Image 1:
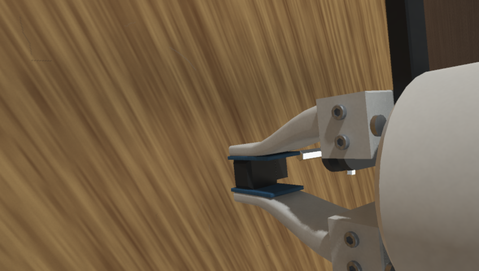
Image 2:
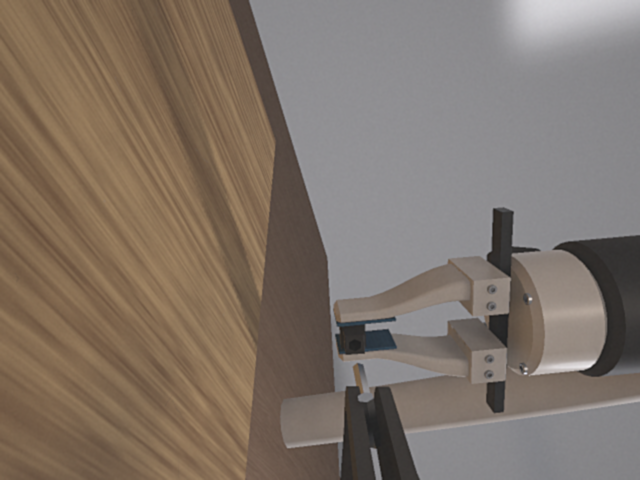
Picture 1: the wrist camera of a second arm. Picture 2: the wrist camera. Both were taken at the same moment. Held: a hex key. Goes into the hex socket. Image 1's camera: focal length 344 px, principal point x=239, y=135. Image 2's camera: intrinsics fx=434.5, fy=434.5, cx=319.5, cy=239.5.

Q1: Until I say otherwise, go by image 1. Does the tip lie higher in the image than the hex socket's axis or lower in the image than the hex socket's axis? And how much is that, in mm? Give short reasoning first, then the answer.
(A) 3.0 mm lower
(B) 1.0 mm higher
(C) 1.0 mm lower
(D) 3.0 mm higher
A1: Tip at x=299, y=155, hex socket at x=280, y=166
Gap along the axis ≈ 13.3 mm
Pushed straight in, it lands at x=280, y=159
Its miss has a component of 6.5 px up in the image
Scale that way ≈ 2.15 px/mm
Offset = 6.5 / 2.15 = 3.0 mm
Answer: D
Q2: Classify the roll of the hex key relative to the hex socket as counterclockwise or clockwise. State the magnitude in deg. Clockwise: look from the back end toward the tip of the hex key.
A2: counterclockwise, 7°
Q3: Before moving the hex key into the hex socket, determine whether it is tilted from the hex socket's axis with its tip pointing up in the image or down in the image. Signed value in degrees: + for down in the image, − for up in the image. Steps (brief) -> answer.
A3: Tip at x=299, y=155
10 mm back along its center line: x=312, y=153
If it were straight, that would be at x=312, y=153
The difference has a component of 0.5 px down in the image
At about 1.98 px/mm, that's 0.5 / 1.98 = 0.3 mm
Its back end leans asin(0.3 / 10) = 2° that way, so its tip points up in the image
Answer: -2
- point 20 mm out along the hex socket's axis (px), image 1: x=308, y=160
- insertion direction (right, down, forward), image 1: [-0.78, 0.09, -0.61]
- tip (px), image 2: x=358, y=367
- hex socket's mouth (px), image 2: x=354, y=345
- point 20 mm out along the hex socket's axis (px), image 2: x=359, y=370
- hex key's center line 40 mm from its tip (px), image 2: x=372, y=432
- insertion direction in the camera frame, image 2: [-0.02, -0.27, 0.96]
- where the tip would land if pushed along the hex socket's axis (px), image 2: x=355, y=351
